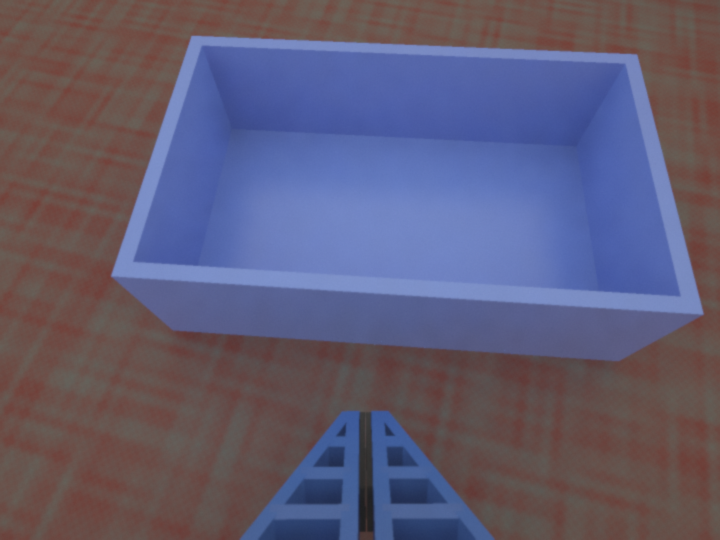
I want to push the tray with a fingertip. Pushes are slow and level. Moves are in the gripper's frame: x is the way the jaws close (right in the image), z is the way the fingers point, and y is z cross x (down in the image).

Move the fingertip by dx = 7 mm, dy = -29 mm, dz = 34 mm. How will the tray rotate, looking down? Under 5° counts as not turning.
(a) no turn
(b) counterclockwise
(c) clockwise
a

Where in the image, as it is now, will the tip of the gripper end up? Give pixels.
(386, 273)

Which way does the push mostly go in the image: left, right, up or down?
up

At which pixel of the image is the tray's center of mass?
(399, 205)

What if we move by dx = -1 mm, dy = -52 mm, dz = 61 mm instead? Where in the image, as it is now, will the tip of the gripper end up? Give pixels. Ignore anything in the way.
(358, 174)
